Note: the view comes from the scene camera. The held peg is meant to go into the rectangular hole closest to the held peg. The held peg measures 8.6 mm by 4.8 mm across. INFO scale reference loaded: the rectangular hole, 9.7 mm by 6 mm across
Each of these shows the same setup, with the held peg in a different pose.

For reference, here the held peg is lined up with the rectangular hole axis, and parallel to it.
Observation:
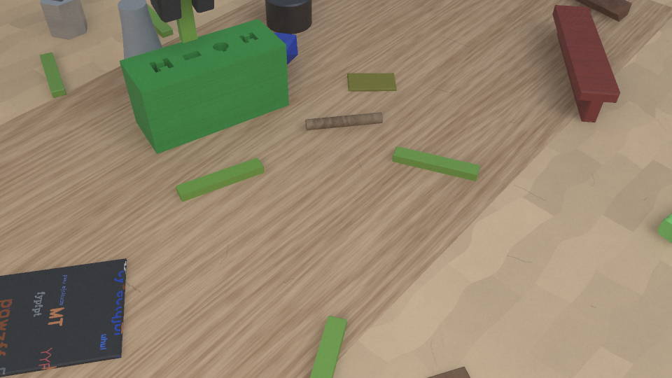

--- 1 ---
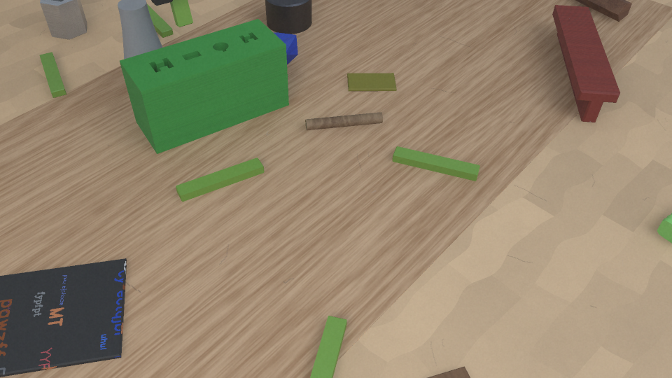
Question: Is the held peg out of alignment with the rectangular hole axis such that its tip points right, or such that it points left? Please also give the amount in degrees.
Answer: 4 degrees right

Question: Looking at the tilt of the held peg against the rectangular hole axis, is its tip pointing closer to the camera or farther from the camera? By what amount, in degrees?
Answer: 11 degrees closer

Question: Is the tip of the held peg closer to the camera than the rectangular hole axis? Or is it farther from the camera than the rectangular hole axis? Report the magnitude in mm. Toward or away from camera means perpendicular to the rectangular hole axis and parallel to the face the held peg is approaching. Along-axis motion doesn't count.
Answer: 2.7 mm farther
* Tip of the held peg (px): (184, 24)
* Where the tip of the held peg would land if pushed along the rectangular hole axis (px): (189, 53)
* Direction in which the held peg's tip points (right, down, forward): [0.12, 0.81, 0.57]
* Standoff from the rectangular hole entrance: 18.3 mm

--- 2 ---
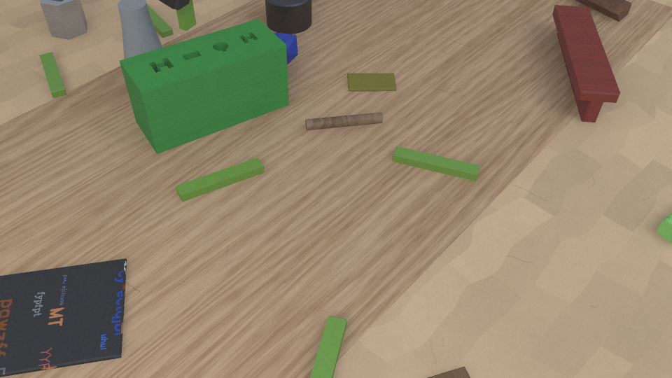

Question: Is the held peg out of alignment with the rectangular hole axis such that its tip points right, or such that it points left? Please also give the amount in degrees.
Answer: 0 degrees

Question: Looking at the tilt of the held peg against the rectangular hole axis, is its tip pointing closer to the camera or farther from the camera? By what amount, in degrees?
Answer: 0 degrees

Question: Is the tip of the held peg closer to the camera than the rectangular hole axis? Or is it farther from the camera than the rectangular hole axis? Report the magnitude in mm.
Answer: 2.0 mm farther
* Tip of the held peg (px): (188, 27)
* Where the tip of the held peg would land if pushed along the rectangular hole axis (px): (192, 53)
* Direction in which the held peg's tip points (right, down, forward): [-0.01, 0.71, 0.71]
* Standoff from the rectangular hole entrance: 16.9 mm

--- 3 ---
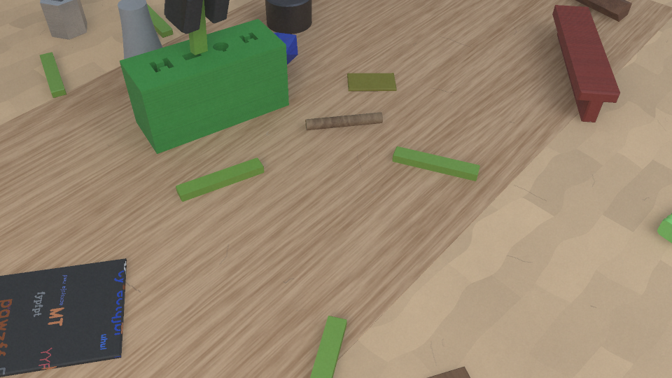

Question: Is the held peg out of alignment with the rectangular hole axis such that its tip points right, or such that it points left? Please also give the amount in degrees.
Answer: 4 degrees left

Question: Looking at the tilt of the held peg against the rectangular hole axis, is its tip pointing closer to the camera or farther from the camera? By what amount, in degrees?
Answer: 3 degrees closer

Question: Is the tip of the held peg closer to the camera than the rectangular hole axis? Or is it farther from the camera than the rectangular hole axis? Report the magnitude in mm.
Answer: 1.7 mm farther
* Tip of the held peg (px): (199, 52)
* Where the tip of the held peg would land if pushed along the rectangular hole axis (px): (199, 52)
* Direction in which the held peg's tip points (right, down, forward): [-0.06, 0.76, 0.65]
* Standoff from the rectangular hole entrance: 0.5 mm

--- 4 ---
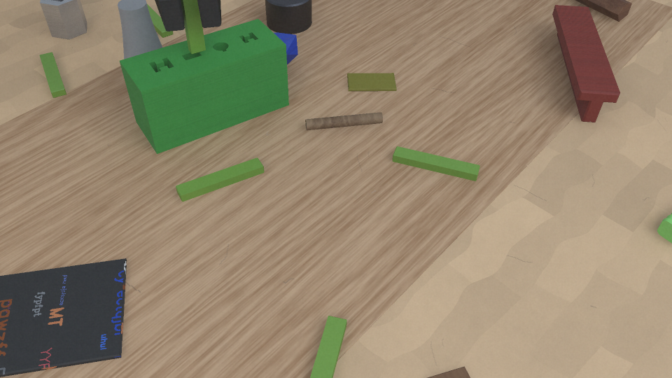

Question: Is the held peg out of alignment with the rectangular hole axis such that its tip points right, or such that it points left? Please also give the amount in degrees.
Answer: 1 degree left

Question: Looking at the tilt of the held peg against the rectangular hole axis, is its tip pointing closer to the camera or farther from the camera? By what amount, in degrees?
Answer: 2 degrees farther

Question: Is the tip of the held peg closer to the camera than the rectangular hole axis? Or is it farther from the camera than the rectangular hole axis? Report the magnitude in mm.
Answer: 0.9 mm farther
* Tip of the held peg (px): (197, 50)
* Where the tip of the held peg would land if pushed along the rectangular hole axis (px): (197, 53)
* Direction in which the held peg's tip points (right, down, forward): [-0.03, 0.69, 0.73]
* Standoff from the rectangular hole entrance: 2.1 mm

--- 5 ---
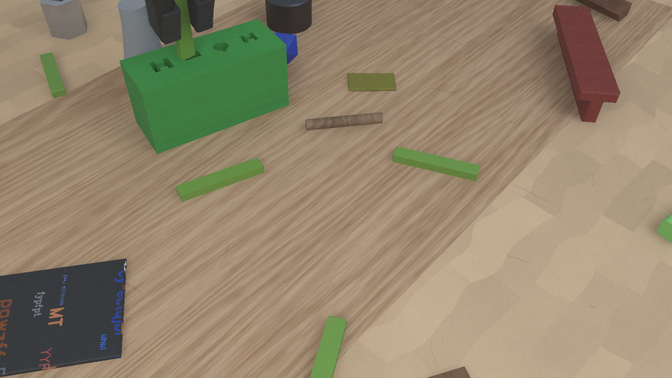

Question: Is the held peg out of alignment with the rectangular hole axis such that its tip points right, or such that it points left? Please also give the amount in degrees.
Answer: 1 degree left

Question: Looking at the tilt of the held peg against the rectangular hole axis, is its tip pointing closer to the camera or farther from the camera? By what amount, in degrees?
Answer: 5 degrees farther

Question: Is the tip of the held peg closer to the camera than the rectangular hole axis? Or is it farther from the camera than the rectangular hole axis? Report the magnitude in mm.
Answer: 0.9 mm closer
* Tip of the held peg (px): (186, 56)
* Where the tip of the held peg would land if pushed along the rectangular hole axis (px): (186, 57)
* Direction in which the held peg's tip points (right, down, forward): [-0.04, 0.65, 0.76]
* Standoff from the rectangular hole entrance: 0.4 mm

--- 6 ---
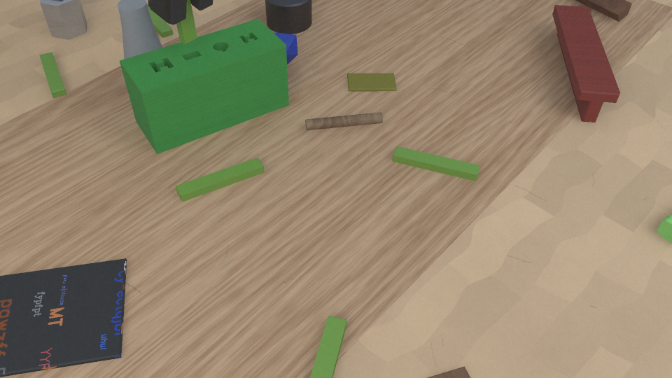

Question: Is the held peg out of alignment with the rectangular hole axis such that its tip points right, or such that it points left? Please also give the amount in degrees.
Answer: 1 degree right

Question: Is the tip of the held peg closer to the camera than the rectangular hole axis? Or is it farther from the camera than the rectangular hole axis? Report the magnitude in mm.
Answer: 0.0 mm
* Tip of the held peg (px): (189, 40)
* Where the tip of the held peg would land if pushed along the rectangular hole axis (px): (191, 55)
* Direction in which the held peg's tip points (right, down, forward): [0.02, 0.71, 0.71]
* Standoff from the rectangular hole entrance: 9.8 mm

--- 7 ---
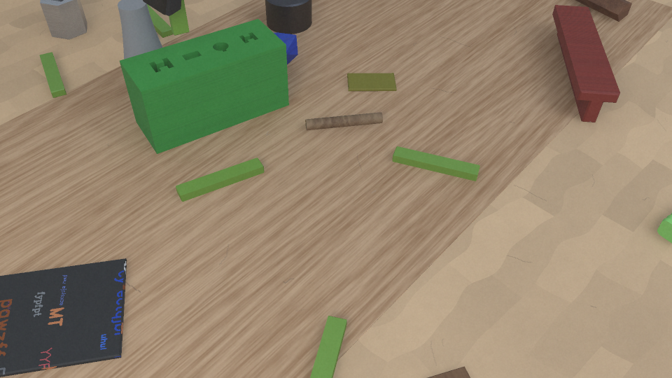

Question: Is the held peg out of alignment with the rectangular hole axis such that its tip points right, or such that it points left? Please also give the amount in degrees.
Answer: 0 degrees

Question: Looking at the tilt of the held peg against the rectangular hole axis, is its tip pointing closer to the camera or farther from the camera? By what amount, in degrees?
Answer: 0 degrees

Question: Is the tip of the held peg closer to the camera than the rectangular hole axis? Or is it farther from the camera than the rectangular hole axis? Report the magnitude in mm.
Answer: 1.0 mm closer
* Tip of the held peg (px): (180, 32)
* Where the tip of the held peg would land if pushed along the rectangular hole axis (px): (185, 57)
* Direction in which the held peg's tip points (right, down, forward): [-0.01, 0.71, 0.71]
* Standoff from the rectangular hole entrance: 16.1 mm
